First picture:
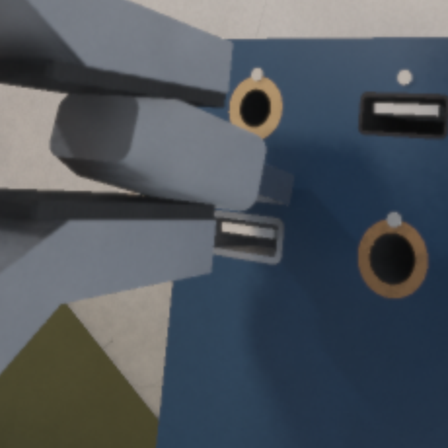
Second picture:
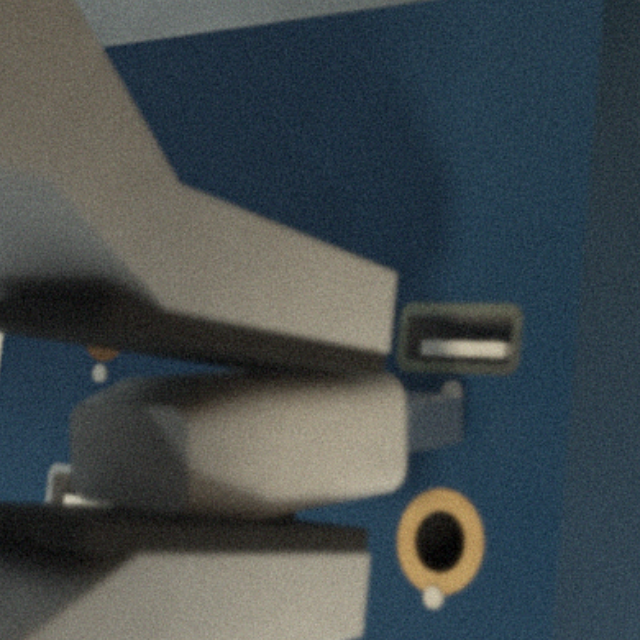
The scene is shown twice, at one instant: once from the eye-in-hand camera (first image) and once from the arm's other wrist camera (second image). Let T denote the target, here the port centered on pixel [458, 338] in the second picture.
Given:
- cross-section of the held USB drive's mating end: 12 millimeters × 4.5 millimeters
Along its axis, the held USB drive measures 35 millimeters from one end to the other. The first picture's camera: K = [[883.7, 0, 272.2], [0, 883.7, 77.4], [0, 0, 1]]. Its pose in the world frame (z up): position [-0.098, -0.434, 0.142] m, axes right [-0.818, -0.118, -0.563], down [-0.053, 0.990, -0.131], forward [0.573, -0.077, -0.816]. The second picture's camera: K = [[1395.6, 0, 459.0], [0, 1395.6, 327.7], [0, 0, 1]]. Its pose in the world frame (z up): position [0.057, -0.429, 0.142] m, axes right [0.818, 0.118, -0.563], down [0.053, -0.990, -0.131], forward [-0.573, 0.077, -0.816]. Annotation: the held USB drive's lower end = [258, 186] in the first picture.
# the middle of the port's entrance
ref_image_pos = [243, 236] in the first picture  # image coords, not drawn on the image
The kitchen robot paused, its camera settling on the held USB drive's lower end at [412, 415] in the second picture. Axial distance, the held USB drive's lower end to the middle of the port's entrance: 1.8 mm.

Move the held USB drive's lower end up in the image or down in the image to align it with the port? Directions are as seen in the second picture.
Up
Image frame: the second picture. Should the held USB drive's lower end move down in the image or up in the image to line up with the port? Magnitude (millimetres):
8 mm up
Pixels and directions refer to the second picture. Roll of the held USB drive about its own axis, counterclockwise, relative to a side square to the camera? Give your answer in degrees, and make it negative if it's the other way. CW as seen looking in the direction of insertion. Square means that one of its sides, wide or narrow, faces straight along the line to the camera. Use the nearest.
-9
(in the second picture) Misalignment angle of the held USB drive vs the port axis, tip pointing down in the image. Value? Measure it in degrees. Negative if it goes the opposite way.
-10
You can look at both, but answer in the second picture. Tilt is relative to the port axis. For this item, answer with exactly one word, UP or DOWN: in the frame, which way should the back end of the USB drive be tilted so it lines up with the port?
UP
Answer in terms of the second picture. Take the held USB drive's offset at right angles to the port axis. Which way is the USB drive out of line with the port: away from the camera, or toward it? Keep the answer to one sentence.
It is out of line away from the camera.
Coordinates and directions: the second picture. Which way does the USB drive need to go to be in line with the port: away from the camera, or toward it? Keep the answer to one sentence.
It needs to go toward the camera.
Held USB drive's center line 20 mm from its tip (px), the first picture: [174, 156]
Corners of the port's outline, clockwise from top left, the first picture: [213, 216], [278, 225], [275, 257], [210, 247]
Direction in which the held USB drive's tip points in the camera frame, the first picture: [0.53, 0.29, 0.79]
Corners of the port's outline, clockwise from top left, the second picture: [409, 312], [514, 314], [509, 364], [404, 360]
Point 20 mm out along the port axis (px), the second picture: [323, 308]
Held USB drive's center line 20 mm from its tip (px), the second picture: [268, 435]
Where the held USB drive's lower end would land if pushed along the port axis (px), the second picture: [423, 416]
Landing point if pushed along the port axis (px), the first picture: [265, 186]
